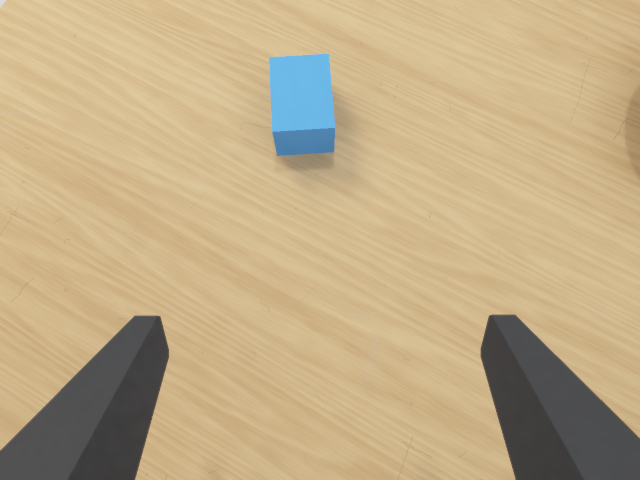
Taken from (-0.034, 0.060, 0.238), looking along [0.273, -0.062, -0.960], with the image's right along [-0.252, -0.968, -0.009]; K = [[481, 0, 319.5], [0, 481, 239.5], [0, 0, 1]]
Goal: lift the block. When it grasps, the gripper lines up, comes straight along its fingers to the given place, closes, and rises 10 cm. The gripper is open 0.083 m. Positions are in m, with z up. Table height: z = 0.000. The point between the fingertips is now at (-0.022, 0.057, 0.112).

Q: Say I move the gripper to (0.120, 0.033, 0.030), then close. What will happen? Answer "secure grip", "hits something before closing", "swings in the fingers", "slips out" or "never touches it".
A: secure grip

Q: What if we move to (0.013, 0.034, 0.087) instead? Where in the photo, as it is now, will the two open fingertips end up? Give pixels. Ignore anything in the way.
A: (238, 219) and (488, 218)

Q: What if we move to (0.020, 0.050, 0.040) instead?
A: (218, 247) and (412, 246)

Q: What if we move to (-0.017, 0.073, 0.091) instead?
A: (131, 335) and (406, 335)

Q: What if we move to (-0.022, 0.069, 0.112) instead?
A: (120, 345) and (441, 344)

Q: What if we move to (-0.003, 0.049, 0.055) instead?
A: (223, 294) and (439, 293)

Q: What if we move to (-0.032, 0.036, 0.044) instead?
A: (275, 359) and (488, 359)

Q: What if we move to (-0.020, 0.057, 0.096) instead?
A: (180, 329) and (464, 329)
